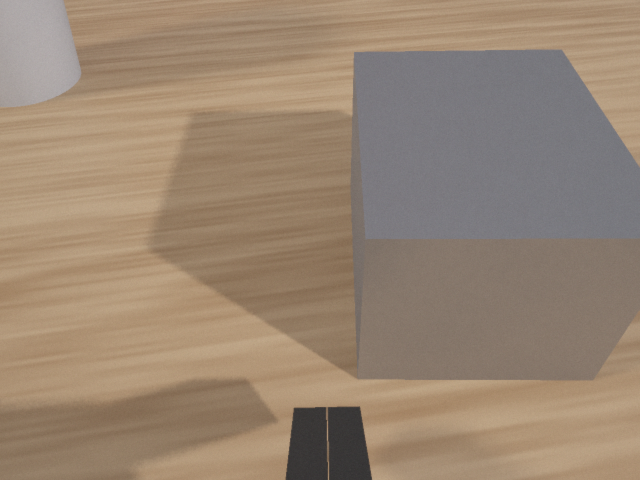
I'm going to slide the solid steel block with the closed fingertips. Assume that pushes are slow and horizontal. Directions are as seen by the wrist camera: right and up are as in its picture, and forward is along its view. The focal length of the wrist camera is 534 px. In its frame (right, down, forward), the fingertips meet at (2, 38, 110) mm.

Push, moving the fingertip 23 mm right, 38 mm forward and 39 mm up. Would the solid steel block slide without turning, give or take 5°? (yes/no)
no
